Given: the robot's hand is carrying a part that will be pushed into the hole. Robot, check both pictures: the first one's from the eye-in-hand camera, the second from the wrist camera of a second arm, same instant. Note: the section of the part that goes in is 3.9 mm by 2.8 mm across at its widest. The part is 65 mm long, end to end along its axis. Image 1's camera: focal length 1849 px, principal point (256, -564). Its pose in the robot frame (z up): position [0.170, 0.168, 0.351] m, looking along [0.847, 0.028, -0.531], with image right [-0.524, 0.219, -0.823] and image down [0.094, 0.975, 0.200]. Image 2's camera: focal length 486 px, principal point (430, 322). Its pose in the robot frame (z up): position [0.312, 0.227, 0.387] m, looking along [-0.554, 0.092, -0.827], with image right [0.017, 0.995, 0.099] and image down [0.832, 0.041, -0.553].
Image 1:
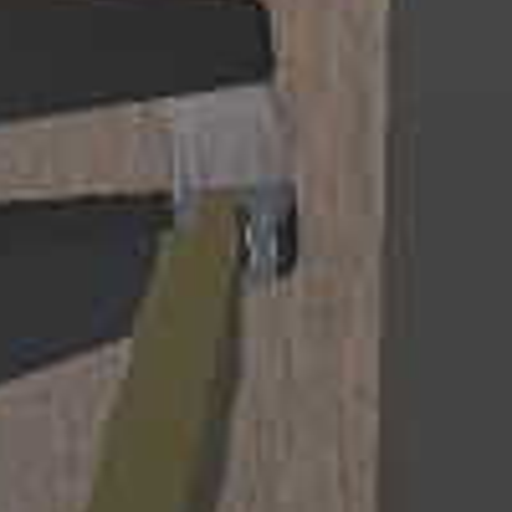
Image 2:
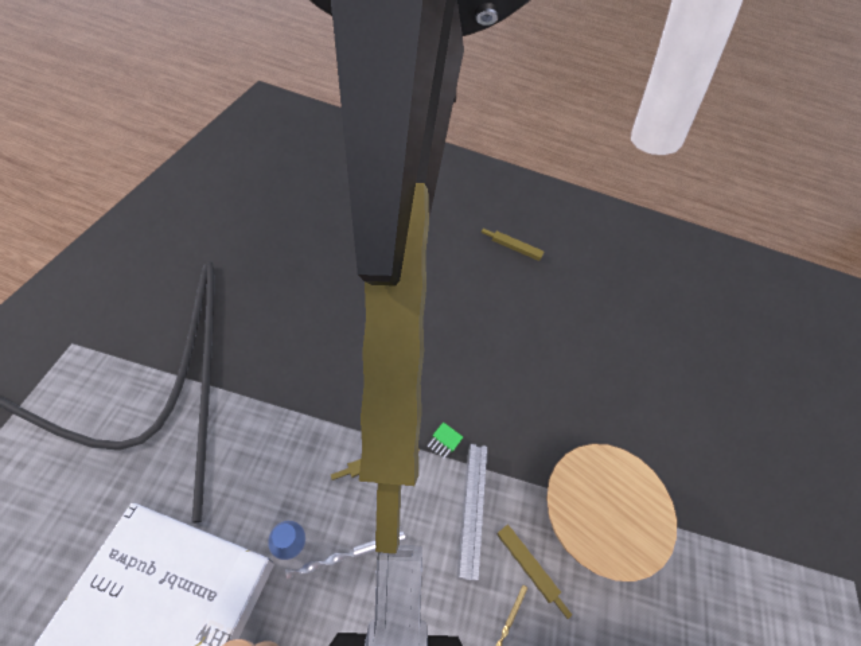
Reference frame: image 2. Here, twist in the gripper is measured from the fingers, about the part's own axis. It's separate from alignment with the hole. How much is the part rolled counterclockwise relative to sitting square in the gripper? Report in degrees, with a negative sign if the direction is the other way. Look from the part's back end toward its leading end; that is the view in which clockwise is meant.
2.2
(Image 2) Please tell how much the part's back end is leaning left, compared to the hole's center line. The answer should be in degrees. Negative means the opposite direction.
0.2
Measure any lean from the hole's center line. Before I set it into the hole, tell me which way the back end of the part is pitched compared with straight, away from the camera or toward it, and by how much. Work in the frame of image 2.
Toward the camera by 6.6°
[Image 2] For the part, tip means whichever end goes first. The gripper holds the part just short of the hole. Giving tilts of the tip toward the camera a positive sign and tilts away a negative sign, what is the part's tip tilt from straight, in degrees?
-6.6°
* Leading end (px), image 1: (222, 214)
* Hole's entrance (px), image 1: (227, 242)
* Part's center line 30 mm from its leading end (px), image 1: (170, 443)
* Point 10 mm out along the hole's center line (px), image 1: (228, 307)
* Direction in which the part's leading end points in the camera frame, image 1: [0.09, -0.04, 1.00]
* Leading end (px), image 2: (387, 549)
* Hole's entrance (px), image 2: (400, 552)
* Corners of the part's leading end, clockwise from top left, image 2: (378, 544), (399, 546), (396, 554), (374, 552)
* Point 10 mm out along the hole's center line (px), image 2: (402, 497)
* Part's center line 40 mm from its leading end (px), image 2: (394, 331)
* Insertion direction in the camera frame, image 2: [-0.04, 1.00, -0.05]
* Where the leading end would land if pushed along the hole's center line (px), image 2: (387, 552)
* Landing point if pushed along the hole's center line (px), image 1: (222, 211)
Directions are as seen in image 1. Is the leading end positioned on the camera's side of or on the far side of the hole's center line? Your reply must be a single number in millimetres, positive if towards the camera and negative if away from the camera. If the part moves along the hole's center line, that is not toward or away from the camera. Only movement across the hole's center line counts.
2
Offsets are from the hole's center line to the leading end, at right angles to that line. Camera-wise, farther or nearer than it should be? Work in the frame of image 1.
Nearer
